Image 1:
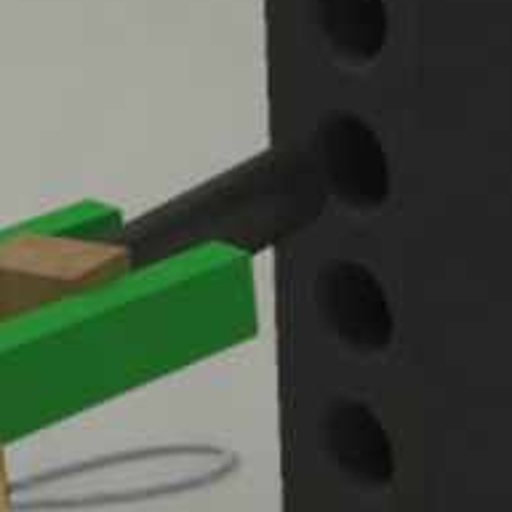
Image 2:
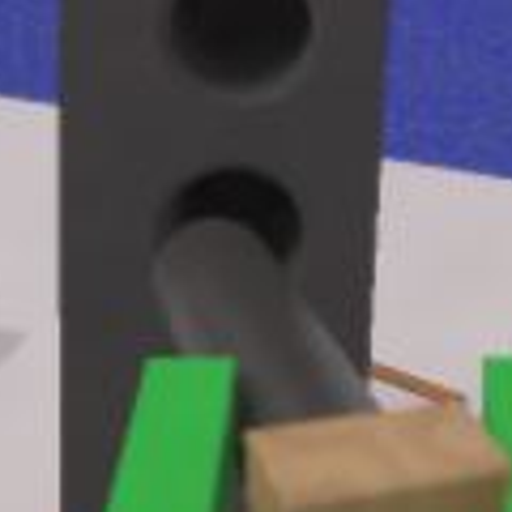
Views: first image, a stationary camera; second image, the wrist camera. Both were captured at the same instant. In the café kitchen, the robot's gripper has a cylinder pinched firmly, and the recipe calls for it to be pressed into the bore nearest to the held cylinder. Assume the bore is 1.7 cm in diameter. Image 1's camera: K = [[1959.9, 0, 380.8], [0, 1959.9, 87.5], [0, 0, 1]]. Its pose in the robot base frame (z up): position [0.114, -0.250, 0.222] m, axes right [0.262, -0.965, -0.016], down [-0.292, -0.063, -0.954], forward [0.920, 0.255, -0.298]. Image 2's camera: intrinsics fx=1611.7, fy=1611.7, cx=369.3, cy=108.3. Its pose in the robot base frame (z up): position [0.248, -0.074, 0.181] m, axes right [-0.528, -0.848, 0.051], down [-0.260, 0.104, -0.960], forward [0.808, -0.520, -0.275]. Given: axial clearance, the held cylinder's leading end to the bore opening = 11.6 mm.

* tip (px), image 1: (290, 184)
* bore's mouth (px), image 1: (349, 167)
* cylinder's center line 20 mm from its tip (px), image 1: (223, 222)
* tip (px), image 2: (211, 276)
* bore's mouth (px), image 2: (233, 237)
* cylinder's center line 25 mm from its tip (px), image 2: (264, 364)
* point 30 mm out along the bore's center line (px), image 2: (213, 338)
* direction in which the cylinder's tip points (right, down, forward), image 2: [-0.31, -0.26, 0.91]
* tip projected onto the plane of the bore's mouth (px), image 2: (219, 240)
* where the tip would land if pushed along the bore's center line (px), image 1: (342, 167)

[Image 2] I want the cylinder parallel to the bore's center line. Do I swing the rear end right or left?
left

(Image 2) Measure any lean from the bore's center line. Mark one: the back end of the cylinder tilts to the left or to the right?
right

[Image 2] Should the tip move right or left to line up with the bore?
right

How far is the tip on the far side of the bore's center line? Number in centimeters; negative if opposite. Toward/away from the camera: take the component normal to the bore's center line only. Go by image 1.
+0.18

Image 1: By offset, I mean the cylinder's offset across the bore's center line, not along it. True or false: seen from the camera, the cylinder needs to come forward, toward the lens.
True
